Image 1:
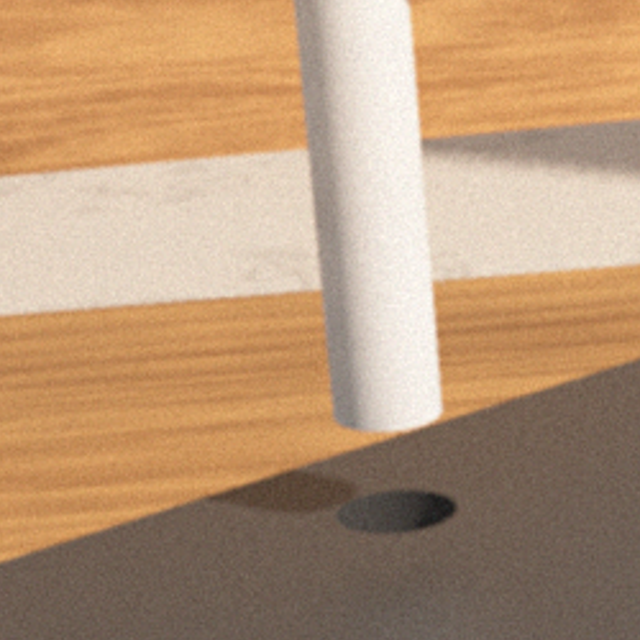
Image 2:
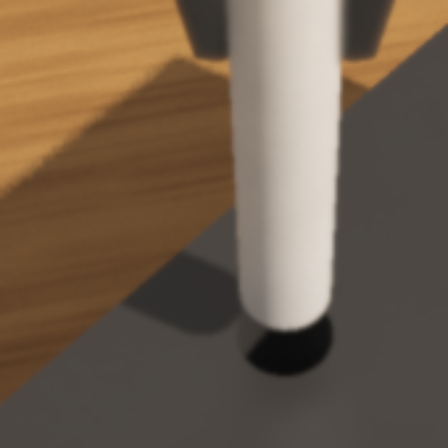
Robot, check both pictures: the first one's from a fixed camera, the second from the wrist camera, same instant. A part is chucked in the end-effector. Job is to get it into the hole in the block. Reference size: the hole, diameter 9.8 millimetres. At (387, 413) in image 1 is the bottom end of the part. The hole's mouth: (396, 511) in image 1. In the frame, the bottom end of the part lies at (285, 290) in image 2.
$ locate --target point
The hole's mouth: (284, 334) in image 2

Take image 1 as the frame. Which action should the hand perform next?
It's lined up and straight, so slide it straight in.
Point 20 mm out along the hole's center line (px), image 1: (375, 271)
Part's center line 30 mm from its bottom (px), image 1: (354, 36)
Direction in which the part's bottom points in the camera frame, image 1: [0.03, 0.93, 0.38]
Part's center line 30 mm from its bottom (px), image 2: (285, 83)
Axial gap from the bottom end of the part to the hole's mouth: 8.4 mm
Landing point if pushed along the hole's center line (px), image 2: (285, 335)
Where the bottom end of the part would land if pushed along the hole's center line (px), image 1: (396, 512)
